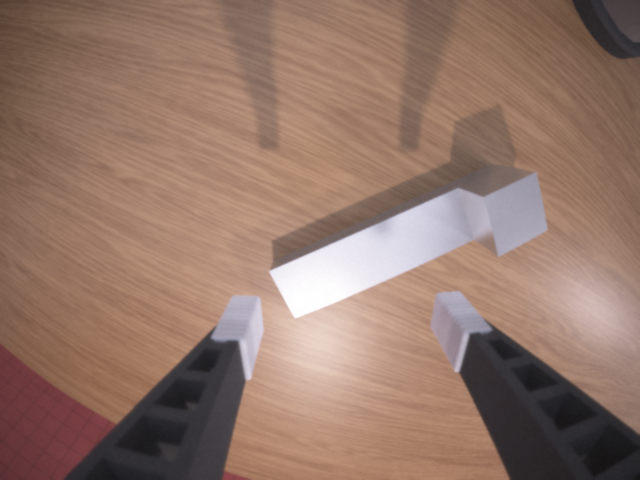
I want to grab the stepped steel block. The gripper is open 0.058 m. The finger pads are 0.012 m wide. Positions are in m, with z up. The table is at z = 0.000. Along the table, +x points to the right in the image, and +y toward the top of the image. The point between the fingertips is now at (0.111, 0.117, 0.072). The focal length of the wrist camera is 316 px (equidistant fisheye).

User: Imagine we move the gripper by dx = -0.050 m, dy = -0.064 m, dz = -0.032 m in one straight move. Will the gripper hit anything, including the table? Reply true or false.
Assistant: false
